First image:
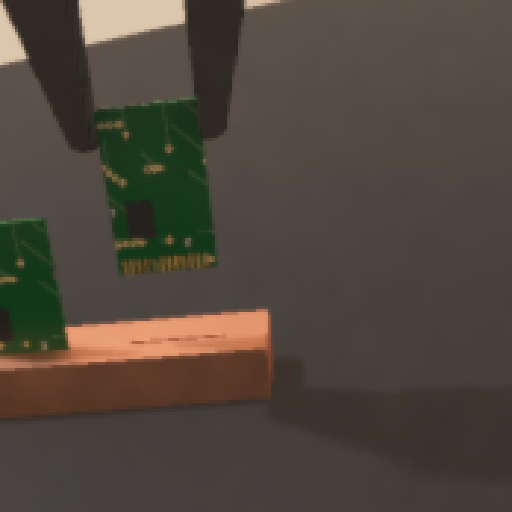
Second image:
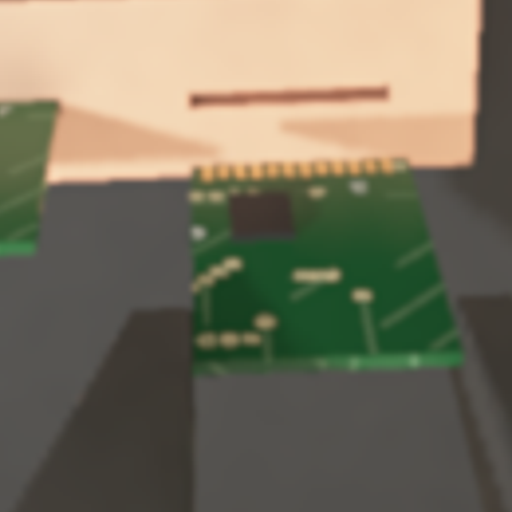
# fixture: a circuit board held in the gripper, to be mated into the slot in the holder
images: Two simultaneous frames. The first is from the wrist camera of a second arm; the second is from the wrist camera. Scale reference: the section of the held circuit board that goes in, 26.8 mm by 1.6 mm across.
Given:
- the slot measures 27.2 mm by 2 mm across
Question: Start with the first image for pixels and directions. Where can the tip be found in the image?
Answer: (168, 270)

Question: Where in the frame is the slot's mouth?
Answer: (177, 338)

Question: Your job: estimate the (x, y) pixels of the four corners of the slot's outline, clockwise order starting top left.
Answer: (130, 341), (225, 333), (225, 336), (129, 344)

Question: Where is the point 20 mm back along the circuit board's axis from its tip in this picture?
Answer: (158, 198)

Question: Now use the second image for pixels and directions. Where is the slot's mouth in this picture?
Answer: (289, 97)

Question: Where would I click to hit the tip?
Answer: (299, 166)

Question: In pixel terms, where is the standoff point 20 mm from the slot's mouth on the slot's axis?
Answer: (298, 164)

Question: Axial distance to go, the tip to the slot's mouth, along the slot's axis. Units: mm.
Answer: 20.3 mm

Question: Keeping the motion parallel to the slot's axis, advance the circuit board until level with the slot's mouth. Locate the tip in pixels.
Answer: (289, 97)

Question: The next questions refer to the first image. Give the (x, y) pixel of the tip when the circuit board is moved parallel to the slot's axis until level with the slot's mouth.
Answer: (177, 338)
